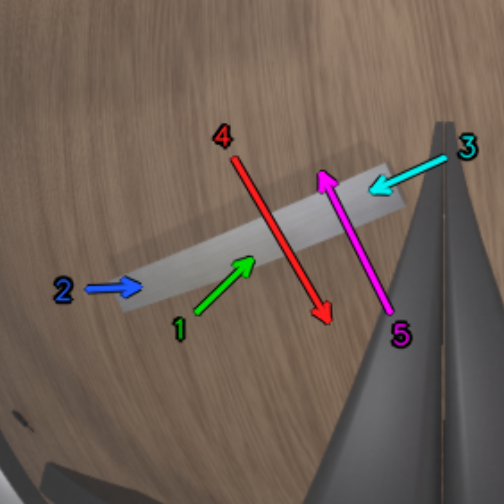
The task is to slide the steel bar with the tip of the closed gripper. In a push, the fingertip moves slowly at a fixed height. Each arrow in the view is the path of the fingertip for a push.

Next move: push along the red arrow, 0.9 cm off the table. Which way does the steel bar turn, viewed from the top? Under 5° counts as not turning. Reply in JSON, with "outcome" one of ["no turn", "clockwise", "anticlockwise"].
{"outcome": "clockwise"}
